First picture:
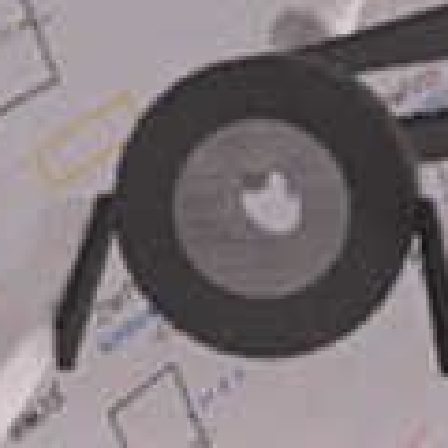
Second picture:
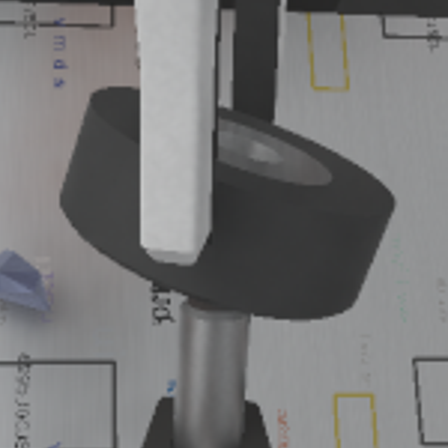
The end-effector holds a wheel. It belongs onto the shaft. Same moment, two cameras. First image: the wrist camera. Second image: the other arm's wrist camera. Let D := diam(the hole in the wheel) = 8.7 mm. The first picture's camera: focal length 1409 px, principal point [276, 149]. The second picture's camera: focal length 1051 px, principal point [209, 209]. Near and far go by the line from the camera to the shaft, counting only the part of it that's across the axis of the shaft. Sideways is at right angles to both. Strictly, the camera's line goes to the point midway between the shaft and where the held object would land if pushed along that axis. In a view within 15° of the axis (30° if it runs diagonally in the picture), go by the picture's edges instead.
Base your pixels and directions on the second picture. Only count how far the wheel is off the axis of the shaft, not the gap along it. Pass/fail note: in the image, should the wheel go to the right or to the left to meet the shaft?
To the right
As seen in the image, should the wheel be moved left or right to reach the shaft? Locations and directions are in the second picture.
Right
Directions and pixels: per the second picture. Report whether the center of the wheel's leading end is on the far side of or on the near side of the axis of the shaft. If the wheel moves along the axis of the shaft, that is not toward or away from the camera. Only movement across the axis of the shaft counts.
near side
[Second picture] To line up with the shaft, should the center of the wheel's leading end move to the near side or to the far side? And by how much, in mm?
5.2 mm to the far side
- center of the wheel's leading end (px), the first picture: [278, 195]
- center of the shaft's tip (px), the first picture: [247, 164]
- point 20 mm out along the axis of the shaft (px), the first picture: [215, 230]
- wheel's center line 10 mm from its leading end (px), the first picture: [263, 206]
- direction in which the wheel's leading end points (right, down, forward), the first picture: [0.16, -0.10, 0.98]
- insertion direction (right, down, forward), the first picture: [0.16, -0.37, 0.92]
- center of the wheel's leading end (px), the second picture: [208, 246]
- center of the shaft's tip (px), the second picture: [215, 302]
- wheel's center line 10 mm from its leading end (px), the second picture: [238, 163]
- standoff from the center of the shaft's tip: 8.3 mm
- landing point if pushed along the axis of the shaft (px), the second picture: [204, 317]
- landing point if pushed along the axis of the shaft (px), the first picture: [288, 168]
